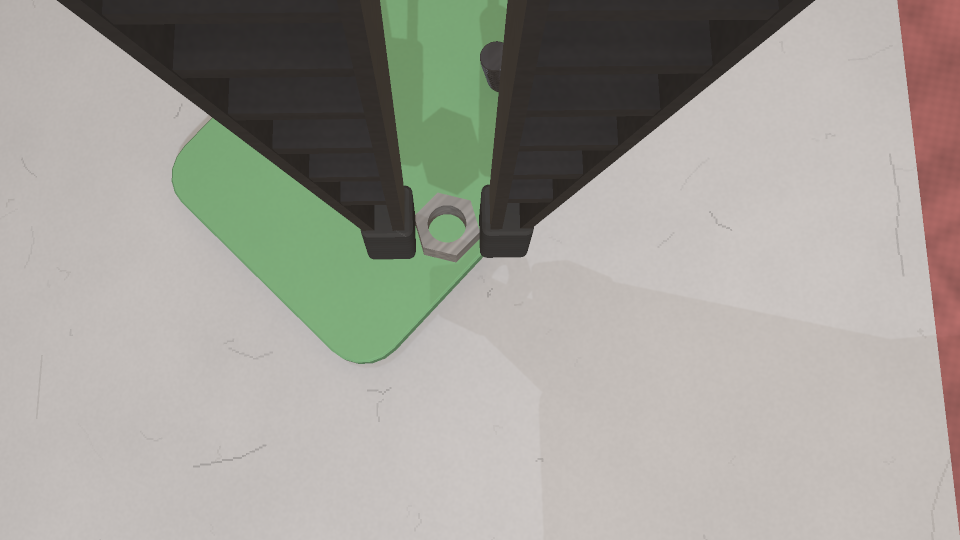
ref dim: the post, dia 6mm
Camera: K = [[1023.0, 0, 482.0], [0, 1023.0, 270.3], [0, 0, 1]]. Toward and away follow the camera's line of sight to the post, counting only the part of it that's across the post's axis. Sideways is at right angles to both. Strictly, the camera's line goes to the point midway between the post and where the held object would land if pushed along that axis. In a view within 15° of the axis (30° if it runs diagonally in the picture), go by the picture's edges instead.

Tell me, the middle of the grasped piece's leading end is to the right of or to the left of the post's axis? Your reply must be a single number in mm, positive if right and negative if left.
-20.6

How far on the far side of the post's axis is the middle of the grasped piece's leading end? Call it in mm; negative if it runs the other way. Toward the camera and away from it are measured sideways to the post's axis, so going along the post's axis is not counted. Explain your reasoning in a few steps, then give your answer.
Leading end at (447, 232), post at (495, 55)
Gap along the axis ≈ 3.2 mm
Pushed straight on, it lands at (450, 237)
Its miss has a component of 143.7 px to the near side
Scale that way ≈ 5.35 px/mm
Offset = 143.7 / 5.35 = 26.9 mm
Final answer: -26.9
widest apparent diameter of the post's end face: 33 px
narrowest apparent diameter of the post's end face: 30 px
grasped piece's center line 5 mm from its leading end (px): (447, 223)
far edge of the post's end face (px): (488, 42)
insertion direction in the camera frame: [0.15, 0.22, 0.96]
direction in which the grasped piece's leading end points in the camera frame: [-0.03, 0.24, 0.97]
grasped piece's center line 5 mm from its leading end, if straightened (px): (441, 224)
